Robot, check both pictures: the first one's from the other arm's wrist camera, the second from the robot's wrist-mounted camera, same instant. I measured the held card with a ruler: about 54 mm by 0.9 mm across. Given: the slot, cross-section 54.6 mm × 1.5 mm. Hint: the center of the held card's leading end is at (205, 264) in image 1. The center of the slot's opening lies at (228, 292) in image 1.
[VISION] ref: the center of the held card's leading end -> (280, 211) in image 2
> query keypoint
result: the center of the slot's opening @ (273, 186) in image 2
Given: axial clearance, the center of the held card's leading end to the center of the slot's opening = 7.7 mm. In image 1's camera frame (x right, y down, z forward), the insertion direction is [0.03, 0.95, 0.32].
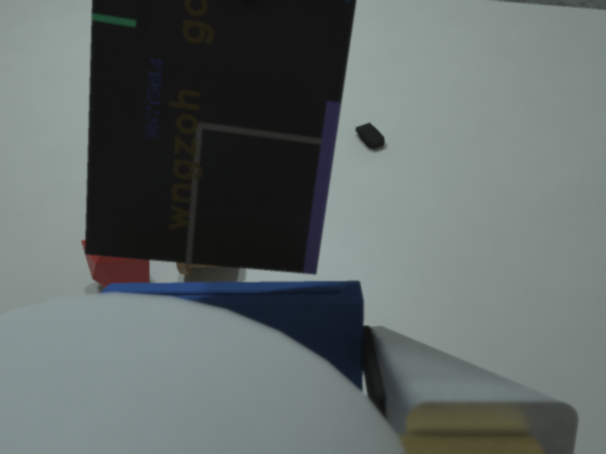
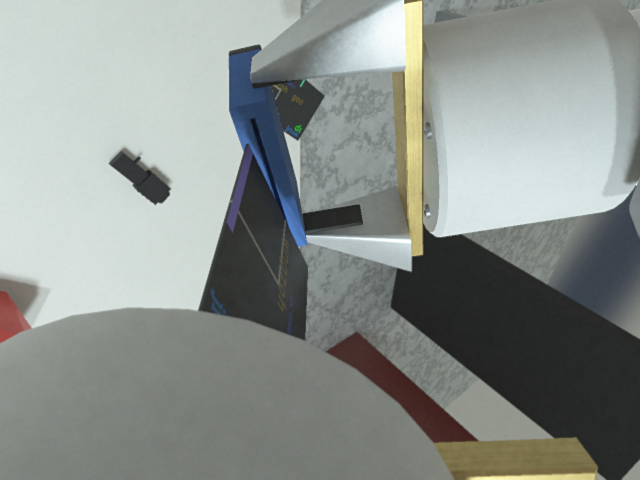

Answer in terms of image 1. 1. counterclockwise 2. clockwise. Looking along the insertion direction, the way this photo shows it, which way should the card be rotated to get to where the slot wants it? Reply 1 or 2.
2
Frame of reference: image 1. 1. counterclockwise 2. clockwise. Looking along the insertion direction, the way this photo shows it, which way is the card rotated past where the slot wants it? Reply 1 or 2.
1
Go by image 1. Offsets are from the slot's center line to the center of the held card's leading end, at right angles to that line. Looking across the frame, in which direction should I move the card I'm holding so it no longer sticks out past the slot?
To the right.
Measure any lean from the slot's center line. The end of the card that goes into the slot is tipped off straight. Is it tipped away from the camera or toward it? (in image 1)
toward
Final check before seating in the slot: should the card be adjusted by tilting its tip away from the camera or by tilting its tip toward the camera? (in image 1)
It should be adjusted by tilting its tip 4° away from the camera.
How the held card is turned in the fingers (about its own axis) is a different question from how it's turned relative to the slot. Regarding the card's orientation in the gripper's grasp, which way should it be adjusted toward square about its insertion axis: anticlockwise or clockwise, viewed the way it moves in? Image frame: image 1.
Clockwise
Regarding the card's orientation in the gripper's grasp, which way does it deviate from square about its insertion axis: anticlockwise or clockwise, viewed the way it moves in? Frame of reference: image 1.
Anticlockwise
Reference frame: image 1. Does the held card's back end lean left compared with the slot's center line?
No
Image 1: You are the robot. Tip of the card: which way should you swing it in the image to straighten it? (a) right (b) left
a
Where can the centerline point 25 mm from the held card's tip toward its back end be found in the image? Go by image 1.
(214, 159)
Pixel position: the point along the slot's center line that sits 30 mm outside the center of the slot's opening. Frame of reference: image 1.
(217, 171)
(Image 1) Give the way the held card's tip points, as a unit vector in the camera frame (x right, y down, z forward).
[-0.13, 0.97, 0.21]
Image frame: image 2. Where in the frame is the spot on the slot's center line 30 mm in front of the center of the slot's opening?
(280, 249)
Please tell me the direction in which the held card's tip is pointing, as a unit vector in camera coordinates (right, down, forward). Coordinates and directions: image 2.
[0.00, -0.62, 0.78]
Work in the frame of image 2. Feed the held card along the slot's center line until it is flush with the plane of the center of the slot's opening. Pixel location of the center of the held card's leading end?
(278, 196)
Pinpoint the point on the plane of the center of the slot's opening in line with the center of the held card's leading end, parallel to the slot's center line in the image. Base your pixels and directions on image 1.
(208, 293)
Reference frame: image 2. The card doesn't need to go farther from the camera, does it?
No, it doesn't.
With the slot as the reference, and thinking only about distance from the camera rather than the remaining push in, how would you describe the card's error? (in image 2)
Further from the camera than the target
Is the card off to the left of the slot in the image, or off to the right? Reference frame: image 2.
It's off to the right.
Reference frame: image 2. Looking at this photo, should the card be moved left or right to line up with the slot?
It should be moved left.
